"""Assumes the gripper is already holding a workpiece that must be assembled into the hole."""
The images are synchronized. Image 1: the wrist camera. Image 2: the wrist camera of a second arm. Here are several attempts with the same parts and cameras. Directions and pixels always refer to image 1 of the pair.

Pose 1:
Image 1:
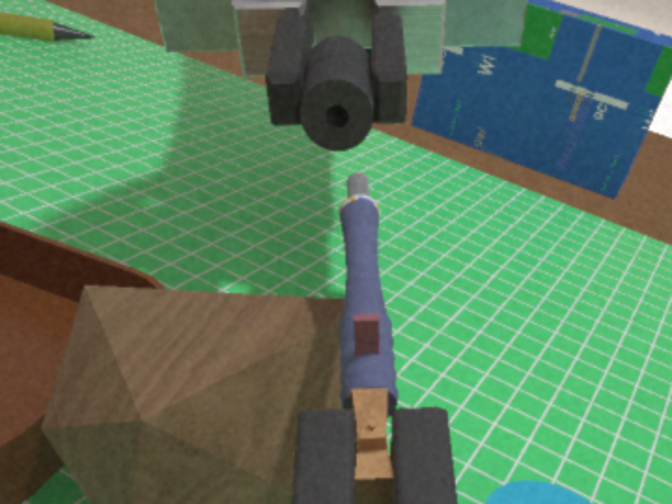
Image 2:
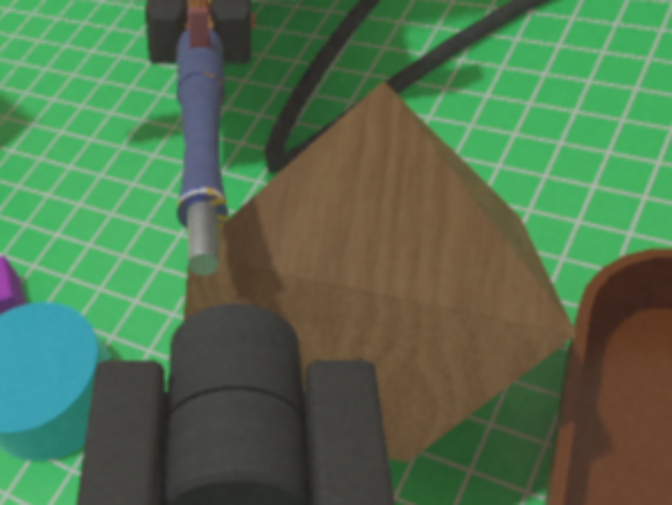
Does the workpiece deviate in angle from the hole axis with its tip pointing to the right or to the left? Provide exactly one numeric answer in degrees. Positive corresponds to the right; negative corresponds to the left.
-1.7
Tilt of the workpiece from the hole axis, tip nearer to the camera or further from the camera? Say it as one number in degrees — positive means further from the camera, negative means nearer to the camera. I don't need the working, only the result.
0.2
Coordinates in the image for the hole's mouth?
(336, 116)
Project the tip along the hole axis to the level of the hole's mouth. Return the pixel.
(357, 134)

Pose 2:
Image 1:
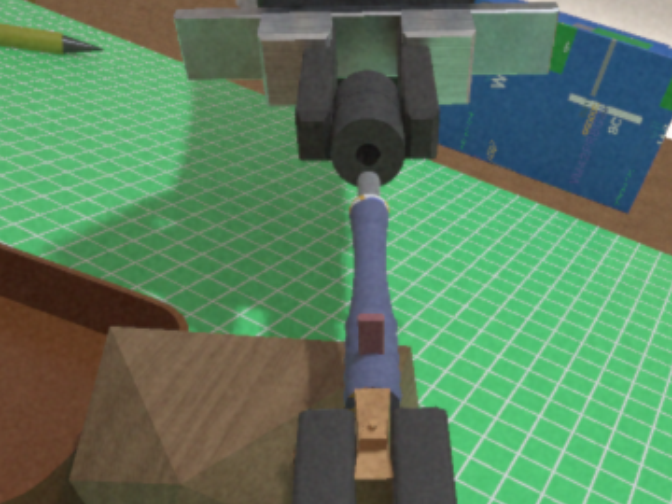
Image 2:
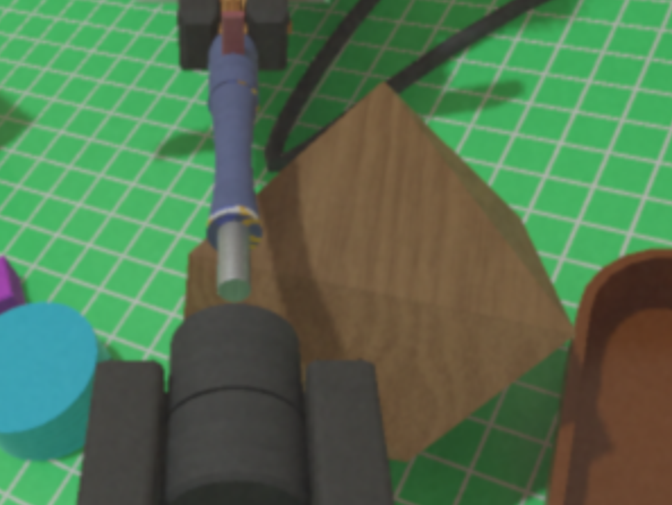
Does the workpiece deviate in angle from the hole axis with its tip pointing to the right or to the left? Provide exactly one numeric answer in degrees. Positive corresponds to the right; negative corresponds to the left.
0.0
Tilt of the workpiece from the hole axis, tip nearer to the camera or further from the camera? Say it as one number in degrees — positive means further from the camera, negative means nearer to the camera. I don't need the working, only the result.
0.0
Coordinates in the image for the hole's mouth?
(368, 155)
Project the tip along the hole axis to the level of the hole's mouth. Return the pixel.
(368, 155)
